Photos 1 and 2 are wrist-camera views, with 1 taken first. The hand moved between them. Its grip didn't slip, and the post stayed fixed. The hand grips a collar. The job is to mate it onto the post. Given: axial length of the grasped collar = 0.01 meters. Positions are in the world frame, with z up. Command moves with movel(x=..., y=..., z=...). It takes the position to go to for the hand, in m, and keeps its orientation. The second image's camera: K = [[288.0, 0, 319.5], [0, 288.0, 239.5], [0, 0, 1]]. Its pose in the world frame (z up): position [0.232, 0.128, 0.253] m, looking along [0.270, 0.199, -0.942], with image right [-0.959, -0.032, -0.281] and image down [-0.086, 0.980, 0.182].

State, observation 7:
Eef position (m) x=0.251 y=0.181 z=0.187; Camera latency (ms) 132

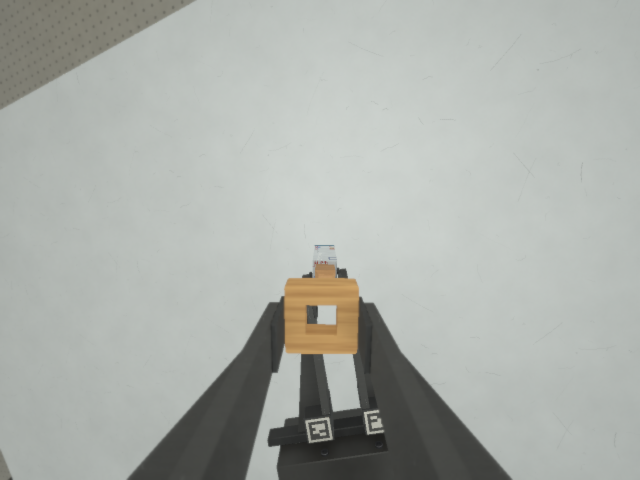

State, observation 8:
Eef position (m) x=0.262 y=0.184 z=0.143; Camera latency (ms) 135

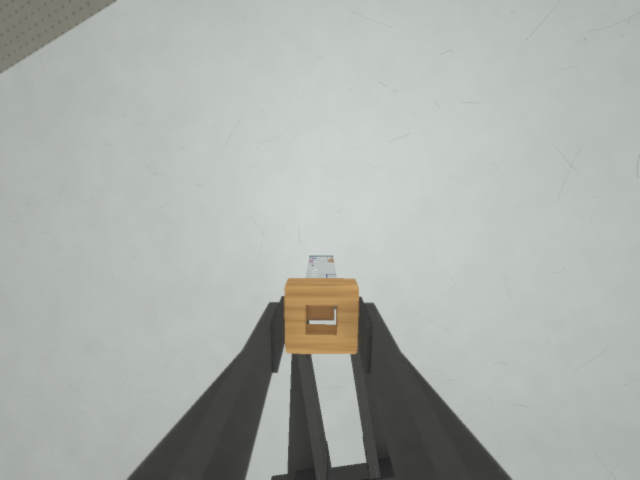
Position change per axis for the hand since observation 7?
x=0.011 y=0.003 z=-0.044
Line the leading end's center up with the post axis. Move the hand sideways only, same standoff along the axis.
movel(x=0.262, y=0.184, z=0.143)
